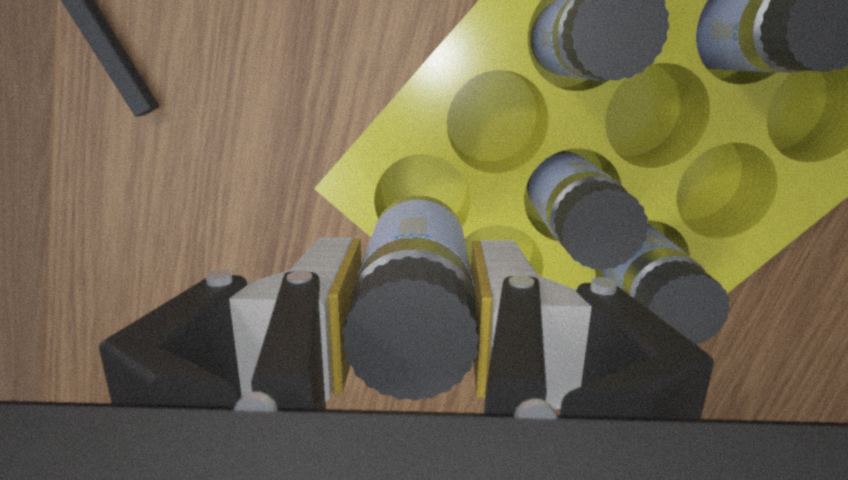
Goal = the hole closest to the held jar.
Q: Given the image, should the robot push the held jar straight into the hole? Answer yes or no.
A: Yes. It's lined up and straight, so push it straight in.

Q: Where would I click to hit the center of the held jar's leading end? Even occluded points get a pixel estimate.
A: (418, 237)

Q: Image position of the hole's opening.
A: (422, 202)

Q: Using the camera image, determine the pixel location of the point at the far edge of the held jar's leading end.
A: (415, 272)

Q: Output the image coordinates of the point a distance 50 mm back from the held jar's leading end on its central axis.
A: (413, 310)

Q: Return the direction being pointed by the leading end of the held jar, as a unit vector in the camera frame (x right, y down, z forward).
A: [0.02, -0.31, 0.95]

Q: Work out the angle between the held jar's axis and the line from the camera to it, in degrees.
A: 18°

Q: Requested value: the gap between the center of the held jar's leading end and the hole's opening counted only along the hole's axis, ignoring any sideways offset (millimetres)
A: 40.6 mm

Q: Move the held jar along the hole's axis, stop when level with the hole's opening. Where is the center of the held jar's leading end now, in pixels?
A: (422, 201)
